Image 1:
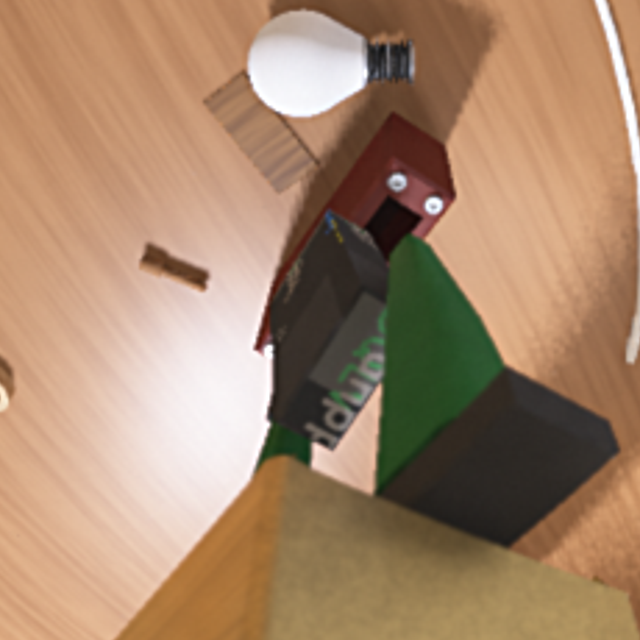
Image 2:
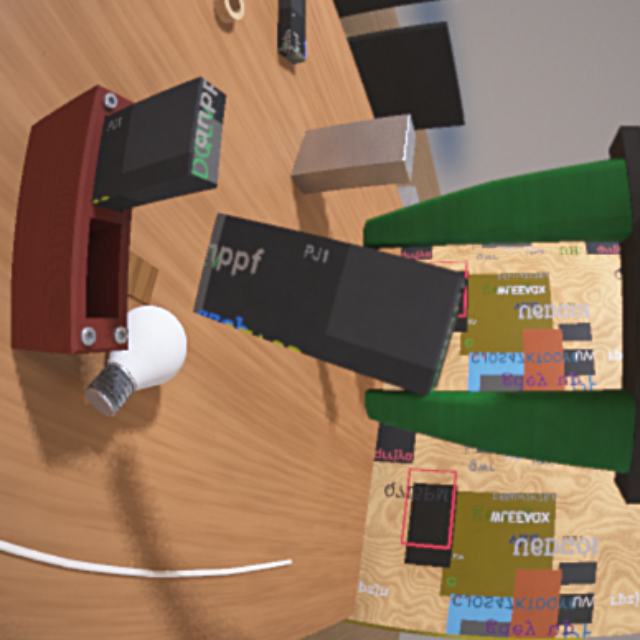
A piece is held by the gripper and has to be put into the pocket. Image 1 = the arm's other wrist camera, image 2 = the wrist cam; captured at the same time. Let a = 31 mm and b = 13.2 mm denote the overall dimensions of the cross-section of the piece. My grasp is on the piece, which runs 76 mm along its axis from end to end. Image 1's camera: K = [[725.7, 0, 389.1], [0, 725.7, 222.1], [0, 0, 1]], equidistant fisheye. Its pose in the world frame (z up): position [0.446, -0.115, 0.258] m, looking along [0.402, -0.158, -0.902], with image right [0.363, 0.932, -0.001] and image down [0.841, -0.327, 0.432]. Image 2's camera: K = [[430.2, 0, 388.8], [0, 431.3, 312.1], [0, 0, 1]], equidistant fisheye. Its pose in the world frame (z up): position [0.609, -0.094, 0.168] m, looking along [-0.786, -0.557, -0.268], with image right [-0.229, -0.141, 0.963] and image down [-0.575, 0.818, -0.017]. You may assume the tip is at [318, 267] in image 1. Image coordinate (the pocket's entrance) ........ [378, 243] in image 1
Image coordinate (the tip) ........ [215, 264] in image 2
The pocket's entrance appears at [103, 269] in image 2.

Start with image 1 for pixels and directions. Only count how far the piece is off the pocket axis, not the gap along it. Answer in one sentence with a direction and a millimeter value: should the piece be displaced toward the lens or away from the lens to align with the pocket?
It should be displaced 8.2 mm away from the lens.

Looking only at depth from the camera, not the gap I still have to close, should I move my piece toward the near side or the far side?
Toward the far side.

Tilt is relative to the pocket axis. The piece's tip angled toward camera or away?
away

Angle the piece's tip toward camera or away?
toward
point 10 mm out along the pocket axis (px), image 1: [377, 257]
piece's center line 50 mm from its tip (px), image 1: [334, 326]
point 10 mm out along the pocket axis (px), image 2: [121, 266]
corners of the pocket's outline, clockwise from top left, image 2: [89, 217], [121, 224], [118, 318], [85, 318]
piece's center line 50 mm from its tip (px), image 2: [358, 307]
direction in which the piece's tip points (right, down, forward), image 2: [-0.93, -0.27, 0.26]
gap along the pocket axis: 3.46 cm
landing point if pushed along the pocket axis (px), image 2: [143, 271]
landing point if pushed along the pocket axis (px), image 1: [328, 214]

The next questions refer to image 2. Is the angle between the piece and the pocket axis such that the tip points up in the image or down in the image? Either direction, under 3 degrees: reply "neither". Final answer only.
up
